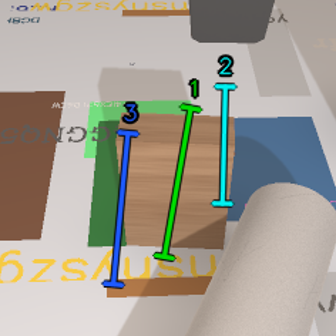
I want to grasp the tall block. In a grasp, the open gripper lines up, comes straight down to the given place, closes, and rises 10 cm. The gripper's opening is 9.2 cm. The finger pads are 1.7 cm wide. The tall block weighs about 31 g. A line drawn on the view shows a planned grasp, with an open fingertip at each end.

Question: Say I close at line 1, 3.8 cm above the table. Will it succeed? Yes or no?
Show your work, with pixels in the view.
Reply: Open fingertips: [164, 256] and [190, 108]
Way in: clear.
The fingers overlap it by 2.5 cm from their tips.
Width at the pads: 1.8 cm
Once gripped, the pads press on it head-on.
Weight: about 31 g
Center of mass: [176, 185], 0.1 cm horizontally from the middle of where it's gripped
The pads can hold that.
Answer: Yes
